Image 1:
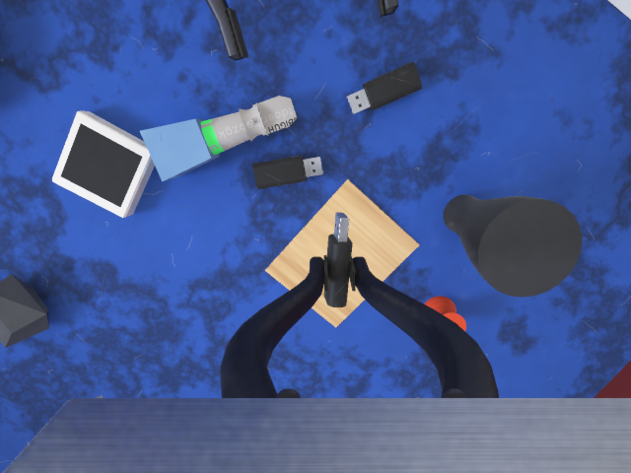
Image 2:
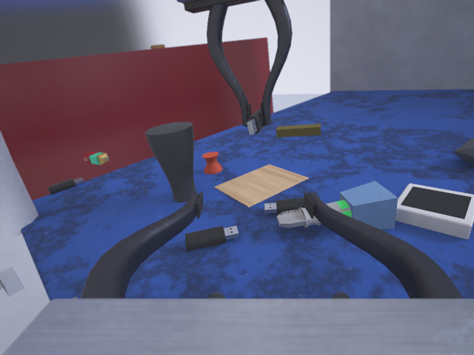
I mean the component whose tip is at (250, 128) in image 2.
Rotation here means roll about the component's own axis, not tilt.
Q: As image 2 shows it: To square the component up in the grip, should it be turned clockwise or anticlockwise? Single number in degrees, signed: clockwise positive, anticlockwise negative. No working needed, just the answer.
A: 8

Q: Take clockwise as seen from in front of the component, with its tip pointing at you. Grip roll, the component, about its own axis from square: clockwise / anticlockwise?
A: Anticlockwise

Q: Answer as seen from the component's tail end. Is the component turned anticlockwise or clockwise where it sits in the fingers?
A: Clockwise
